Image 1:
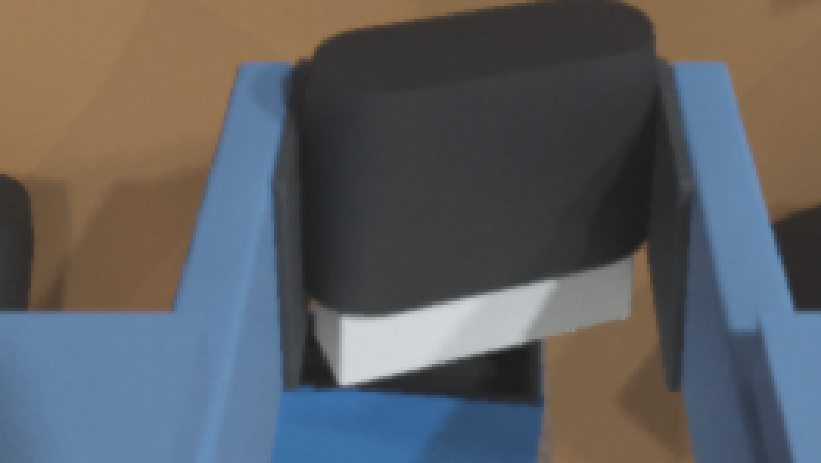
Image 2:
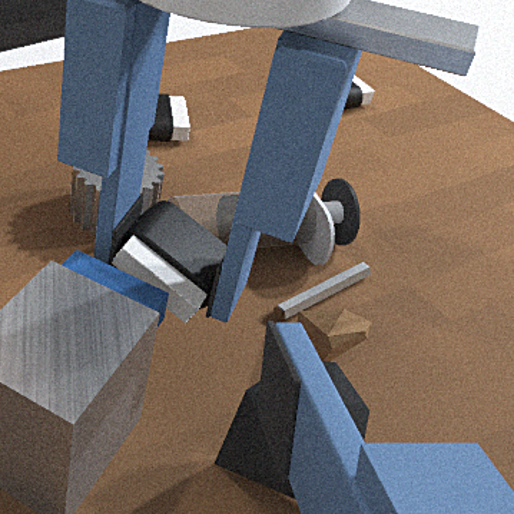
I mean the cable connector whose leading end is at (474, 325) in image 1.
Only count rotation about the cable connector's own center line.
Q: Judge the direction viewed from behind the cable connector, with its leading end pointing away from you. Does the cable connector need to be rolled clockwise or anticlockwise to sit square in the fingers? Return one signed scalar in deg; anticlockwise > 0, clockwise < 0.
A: -22
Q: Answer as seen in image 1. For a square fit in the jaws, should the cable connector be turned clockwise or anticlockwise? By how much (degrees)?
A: clockwise, 22 degrees
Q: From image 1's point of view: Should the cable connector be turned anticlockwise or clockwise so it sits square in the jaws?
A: clockwise
